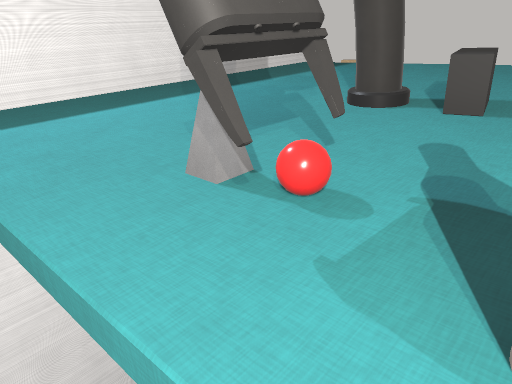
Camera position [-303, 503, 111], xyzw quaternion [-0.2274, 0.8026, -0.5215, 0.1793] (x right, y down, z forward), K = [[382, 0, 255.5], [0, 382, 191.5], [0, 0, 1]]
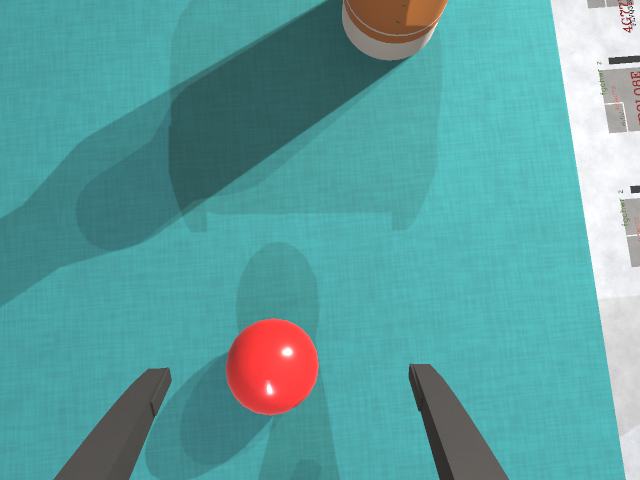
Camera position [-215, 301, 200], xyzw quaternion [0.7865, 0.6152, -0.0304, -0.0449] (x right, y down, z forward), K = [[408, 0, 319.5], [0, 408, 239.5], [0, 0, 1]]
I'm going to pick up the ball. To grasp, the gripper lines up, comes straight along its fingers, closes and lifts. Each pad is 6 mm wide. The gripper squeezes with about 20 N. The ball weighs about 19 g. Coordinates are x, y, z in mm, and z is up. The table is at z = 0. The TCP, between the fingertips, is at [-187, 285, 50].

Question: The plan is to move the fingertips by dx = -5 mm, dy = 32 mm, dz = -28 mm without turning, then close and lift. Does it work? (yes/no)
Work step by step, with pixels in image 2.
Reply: Open fingertips: [264, 330] and [461, 327]
Their height above the table: 22 mm
Way in: a finger hits the ball at [257, 369].
Answer: no

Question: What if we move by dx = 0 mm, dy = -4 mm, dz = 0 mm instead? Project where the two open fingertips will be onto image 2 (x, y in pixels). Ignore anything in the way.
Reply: [160, 376] and [398, 372]

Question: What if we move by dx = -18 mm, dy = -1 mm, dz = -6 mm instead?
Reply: [164, 322] and [390, 318]

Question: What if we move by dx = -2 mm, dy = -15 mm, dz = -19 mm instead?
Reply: [149, 367] and [361, 364]
